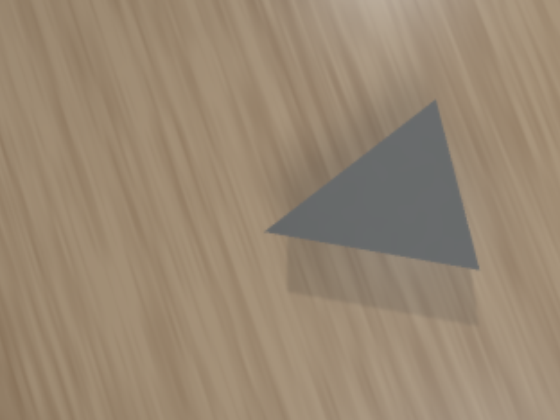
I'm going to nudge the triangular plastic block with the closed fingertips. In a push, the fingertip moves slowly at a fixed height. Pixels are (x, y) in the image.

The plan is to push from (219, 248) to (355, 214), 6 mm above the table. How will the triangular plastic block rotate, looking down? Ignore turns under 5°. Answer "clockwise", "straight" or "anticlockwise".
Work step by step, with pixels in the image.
In the image, it goes mostly right.
The center of mass is at (395, 201).
The push's line passes through the center of mass.
Pushing right, through the center of mass, slides it with almost no turn.
Answer: straight
